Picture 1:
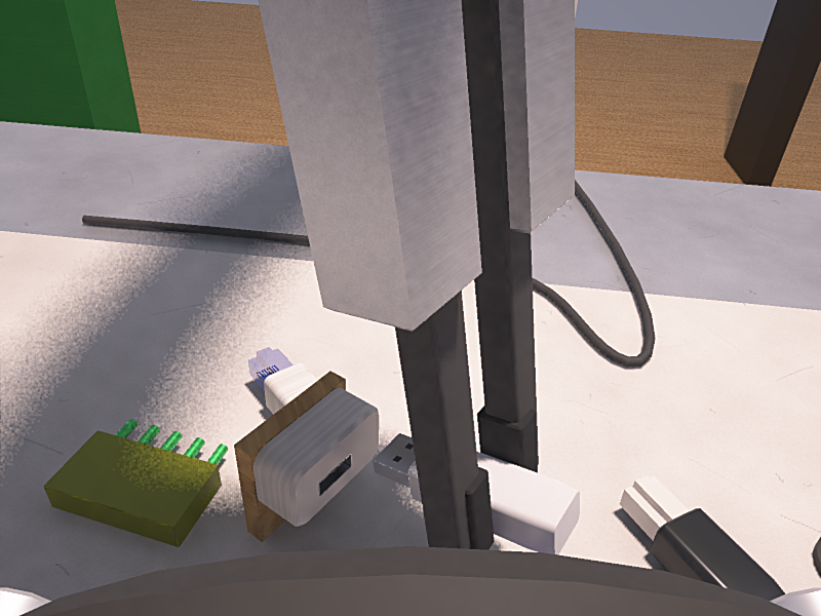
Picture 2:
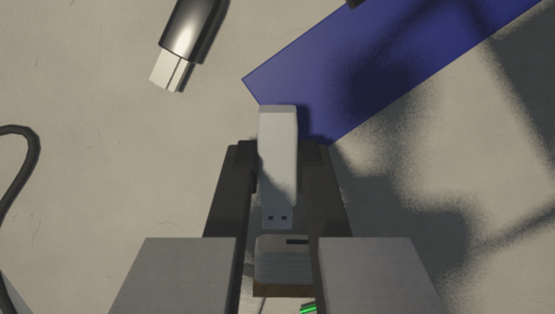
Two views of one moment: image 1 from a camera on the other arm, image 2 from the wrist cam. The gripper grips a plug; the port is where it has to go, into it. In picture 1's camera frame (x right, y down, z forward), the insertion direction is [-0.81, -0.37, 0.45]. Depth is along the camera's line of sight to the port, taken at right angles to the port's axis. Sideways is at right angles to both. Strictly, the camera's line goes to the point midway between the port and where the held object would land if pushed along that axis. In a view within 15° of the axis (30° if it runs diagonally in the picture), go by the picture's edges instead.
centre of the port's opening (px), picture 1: (335, 474)
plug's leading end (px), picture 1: (387, 452)
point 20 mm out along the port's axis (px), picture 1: (396, 513)
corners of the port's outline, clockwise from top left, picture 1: (319, 483), (350, 454), (350, 466), (320, 495)
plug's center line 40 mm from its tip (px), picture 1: (526, 507)
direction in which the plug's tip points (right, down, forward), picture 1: [-0.81, -0.19, 0.55]
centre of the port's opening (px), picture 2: (301, 242)
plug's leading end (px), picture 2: (277, 226)
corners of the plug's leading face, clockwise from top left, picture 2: (262, 223), (292, 223), (292, 229), (262, 229)
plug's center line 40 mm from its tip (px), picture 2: (277, 134)
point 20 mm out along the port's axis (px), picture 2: (302, 196)
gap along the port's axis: 9 mm
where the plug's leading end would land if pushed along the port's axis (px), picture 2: (277, 247)
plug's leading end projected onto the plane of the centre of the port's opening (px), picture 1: (360, 436)
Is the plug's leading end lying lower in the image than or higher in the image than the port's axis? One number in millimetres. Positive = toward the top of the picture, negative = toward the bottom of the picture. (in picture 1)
12
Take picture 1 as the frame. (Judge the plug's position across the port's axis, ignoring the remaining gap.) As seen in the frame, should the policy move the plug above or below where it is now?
Below
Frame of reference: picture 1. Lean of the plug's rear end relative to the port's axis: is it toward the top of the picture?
yes
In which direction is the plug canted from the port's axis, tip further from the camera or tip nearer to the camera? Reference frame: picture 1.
further
